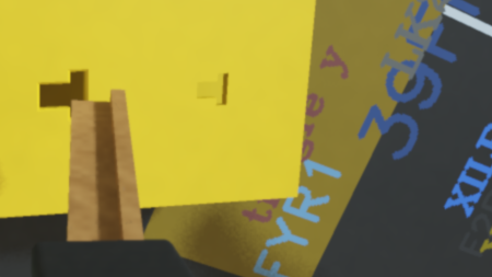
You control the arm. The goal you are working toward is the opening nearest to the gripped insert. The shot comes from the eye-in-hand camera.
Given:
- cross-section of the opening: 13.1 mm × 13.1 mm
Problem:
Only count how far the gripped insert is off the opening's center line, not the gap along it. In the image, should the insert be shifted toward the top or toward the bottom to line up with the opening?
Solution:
Toward the bottom
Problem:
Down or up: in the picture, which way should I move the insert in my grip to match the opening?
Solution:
down
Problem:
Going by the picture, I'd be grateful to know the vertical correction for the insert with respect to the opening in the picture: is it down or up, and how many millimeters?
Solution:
Down, 1.0 mm
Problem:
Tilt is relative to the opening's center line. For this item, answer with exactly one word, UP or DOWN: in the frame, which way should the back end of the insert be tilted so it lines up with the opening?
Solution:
UP
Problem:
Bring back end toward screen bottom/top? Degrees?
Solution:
Toward screen top, 17.8°
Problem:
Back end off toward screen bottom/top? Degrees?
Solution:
Toward screen bottom, 17.8°
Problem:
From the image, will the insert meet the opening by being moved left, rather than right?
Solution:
Yes
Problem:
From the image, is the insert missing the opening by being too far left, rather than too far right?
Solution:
No
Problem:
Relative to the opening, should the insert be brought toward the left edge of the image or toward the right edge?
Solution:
It should be brought toward the left edge.
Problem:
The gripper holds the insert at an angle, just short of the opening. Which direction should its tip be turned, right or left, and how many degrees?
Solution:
Left, 13.7 degrees
